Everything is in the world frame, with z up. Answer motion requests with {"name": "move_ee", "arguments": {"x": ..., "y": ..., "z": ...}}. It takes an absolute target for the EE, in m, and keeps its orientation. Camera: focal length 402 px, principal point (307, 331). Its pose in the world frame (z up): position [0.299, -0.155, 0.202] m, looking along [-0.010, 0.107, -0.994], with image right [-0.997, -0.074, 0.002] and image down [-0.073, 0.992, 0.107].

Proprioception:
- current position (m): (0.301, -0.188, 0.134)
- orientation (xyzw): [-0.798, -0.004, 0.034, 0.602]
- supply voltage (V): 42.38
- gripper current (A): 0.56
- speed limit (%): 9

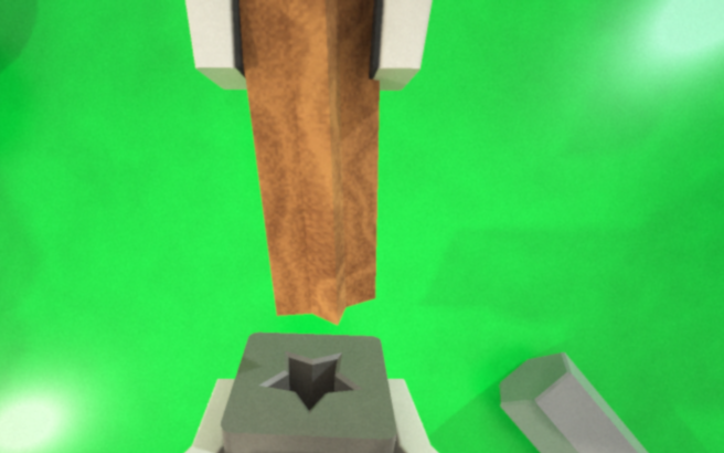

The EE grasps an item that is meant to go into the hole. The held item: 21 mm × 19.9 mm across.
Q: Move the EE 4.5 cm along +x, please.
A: {"name": "move_ee", "arguments": {"x": 0.346, "y": -0.188, "z": 0.134}}
